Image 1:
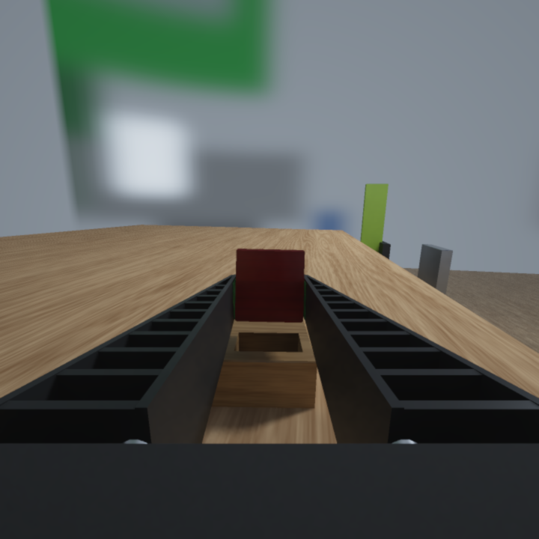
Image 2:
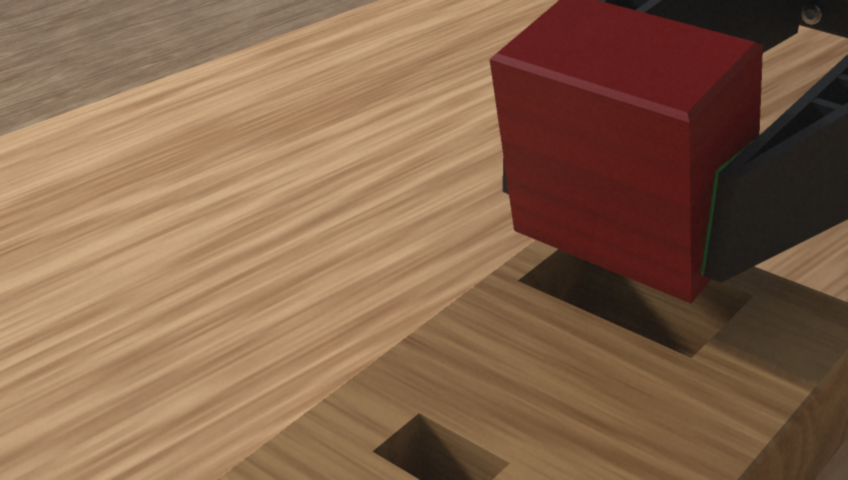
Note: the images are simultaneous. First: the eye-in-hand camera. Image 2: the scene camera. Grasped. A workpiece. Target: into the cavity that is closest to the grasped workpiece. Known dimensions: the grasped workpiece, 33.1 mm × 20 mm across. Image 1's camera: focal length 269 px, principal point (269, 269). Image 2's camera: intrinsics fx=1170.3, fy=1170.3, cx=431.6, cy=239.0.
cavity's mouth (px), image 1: (268, 341)
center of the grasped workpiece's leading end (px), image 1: (268, 318)
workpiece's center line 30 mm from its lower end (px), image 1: (270, 260)
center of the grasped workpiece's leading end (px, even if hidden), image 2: (632, 232)
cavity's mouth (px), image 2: (634, 288)
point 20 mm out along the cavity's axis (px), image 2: (642, 187)
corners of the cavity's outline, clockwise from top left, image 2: (517, 280), (585, 228), (753, 295), (691, 358)
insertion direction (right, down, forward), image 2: [0.03, 0.83, 0.56]
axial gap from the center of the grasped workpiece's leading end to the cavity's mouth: 12.4 mm
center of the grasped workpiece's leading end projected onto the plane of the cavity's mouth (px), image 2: (627, 293)
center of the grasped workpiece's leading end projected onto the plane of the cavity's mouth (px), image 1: (268, 339)
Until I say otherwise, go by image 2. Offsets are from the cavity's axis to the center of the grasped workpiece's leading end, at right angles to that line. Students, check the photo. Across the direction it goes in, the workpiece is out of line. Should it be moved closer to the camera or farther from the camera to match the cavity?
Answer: Farther
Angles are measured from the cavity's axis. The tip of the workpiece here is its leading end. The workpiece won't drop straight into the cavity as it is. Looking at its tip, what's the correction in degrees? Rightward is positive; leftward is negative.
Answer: -5°
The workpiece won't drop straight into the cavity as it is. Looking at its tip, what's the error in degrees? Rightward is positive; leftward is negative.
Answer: +5°
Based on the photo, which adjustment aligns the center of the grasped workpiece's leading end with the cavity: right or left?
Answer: right
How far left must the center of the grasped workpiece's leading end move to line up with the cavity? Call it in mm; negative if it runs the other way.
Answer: -0.9
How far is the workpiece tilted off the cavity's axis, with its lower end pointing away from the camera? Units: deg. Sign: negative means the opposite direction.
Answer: +9
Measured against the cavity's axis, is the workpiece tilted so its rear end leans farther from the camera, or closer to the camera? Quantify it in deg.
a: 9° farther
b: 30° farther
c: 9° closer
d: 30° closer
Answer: c
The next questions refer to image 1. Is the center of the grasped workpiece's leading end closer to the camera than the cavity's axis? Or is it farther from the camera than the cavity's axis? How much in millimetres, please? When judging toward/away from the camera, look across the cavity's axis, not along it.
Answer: farther, 2.0 mm
